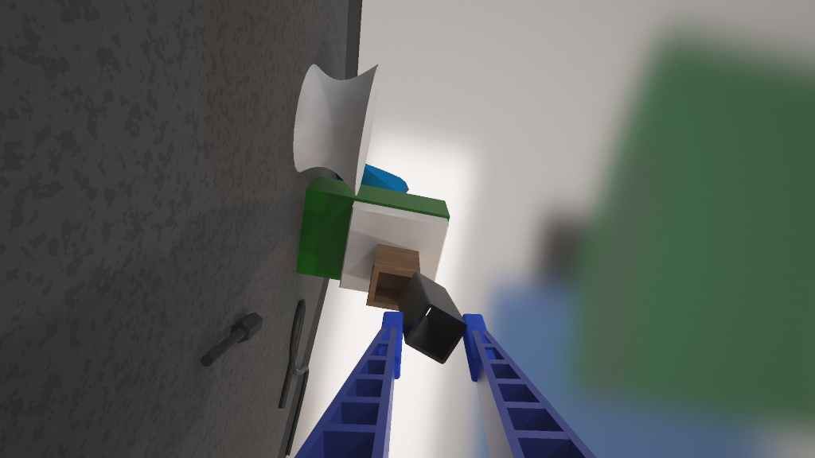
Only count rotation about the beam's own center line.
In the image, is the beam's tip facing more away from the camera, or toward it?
away

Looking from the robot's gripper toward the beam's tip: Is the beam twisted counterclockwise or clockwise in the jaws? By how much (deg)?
30.8° clockwise
